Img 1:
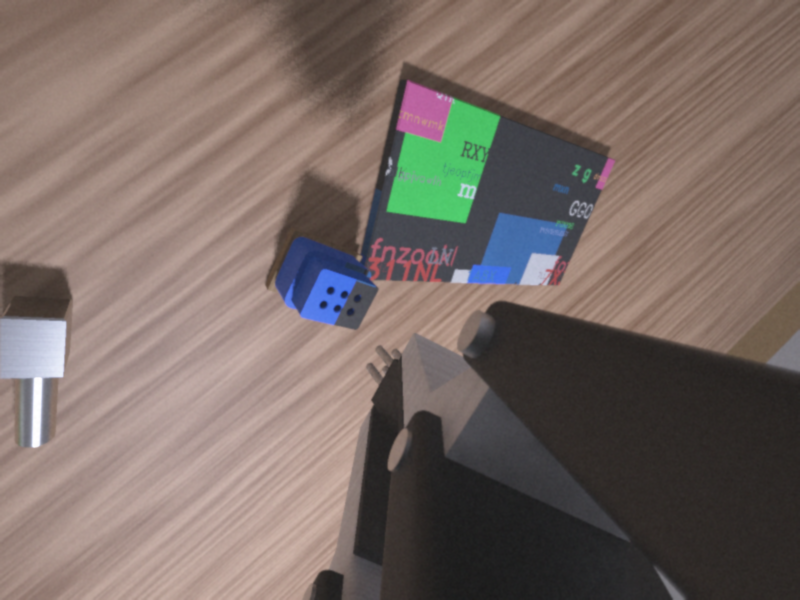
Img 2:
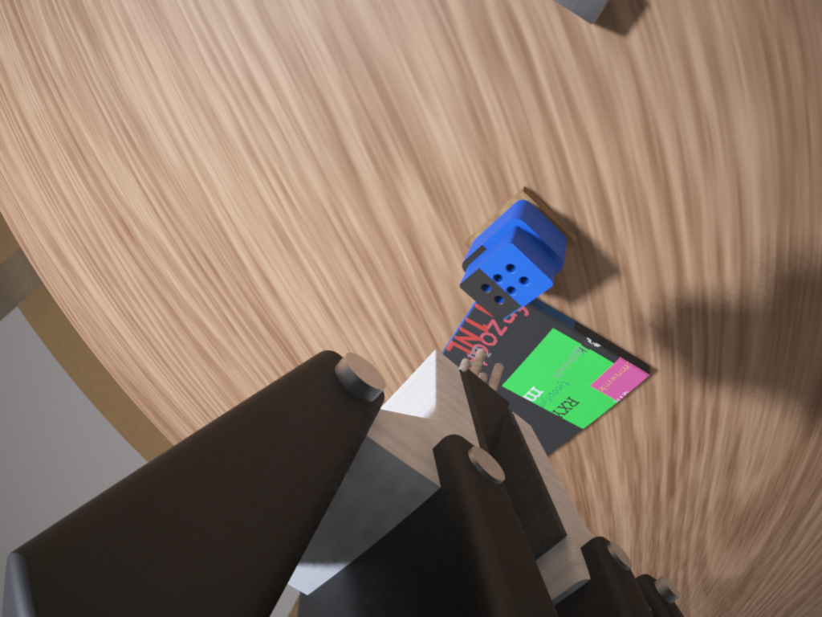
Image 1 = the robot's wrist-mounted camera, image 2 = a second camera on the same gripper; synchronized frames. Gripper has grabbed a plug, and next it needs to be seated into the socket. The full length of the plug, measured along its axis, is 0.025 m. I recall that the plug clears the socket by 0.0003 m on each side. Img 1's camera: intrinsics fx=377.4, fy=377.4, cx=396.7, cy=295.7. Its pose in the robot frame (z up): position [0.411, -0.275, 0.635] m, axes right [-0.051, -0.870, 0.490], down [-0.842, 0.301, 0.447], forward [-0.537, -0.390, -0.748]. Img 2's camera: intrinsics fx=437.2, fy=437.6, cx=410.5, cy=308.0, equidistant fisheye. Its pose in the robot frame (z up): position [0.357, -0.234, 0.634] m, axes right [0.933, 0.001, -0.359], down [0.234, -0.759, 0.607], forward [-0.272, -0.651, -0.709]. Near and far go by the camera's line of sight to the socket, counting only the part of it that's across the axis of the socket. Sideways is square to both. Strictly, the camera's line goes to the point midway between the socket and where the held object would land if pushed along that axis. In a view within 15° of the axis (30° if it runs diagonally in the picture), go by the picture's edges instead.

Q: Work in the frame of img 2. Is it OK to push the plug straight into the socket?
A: Yes. It's lined up and straight, so slide it straight in.

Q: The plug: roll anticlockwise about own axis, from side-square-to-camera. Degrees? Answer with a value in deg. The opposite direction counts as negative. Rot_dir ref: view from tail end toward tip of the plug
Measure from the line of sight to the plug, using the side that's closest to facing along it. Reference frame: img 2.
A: -28
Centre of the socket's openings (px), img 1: [341, 301]
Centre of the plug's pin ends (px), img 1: [389, 360]
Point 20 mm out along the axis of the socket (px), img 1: [368, 335]
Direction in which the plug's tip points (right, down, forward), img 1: [-0.49, -0.45, 0.75]
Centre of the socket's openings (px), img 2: [504, 284]
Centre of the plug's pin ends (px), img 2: [475, 368]
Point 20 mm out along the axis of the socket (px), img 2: [488, 332]
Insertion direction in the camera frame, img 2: [0.36, -0.61, 0.71]
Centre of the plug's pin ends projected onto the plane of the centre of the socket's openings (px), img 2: [504, 284]
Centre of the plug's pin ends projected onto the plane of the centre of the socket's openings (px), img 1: [341, 301]
